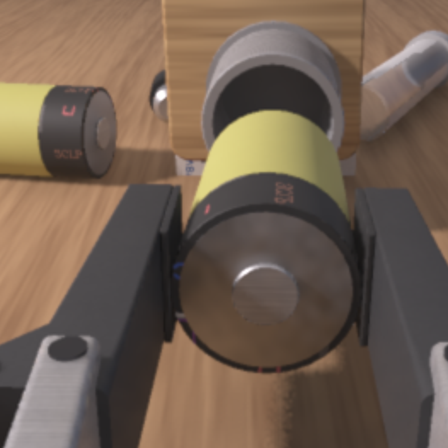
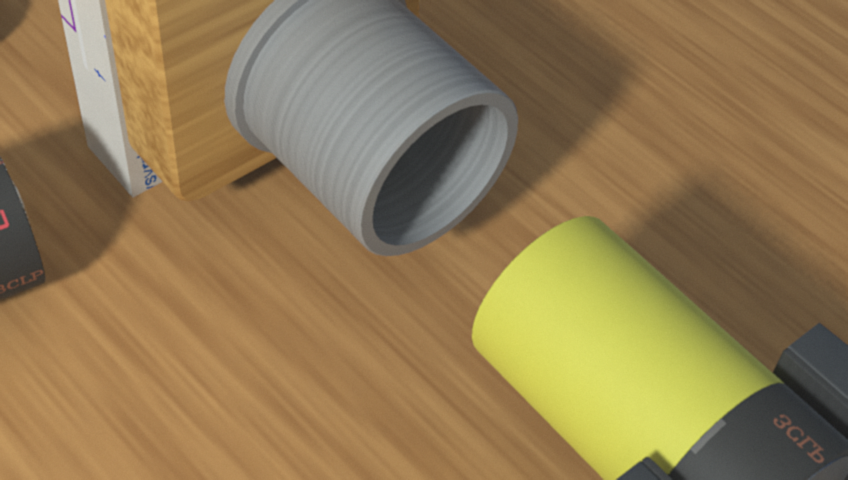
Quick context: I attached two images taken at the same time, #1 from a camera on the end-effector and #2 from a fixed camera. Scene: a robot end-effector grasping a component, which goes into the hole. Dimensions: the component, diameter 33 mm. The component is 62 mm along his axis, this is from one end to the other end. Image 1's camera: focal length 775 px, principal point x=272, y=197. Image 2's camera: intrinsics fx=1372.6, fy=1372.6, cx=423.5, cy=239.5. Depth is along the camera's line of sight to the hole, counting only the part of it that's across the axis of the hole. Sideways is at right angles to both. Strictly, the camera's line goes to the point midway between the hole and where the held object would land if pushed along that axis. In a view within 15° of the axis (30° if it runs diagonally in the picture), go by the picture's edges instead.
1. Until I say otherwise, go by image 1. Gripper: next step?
Move the component 4.7 mm toward the viewer. Then guide it straight in.
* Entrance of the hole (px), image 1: x=272, y=124
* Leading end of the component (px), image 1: x=273, y=175
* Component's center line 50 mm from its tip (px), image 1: x=267, y=264
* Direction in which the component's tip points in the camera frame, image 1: [0.02, -0.35, 0.93]
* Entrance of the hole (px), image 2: x=441, y=176
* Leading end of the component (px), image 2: x=539, y=285
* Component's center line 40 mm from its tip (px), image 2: x=695, y=434
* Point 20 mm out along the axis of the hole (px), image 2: x=511, y=242
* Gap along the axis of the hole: 28.2 mm
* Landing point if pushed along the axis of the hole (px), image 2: x=441, y=192
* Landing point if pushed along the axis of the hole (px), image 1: x=273, y=140
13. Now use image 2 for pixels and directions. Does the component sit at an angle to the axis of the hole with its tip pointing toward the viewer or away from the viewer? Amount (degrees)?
Away, 1°
